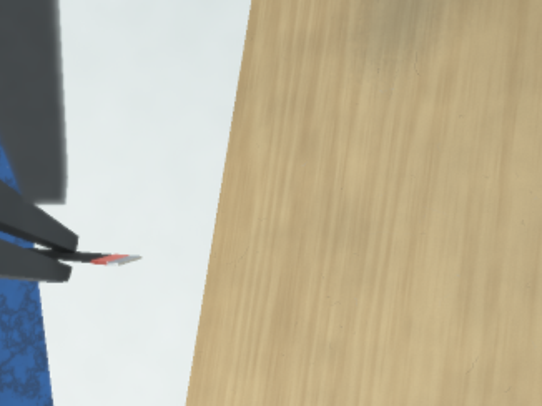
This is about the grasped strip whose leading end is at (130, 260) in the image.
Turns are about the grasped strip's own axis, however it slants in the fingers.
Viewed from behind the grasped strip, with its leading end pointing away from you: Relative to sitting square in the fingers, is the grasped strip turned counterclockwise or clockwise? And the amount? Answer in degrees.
clockwise, 27 degrees
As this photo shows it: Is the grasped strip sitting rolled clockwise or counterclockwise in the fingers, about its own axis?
counterclockwise
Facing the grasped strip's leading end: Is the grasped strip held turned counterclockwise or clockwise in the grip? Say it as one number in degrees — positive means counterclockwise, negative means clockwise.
27
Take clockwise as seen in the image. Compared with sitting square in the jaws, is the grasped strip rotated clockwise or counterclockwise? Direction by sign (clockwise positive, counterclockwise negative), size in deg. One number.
-27
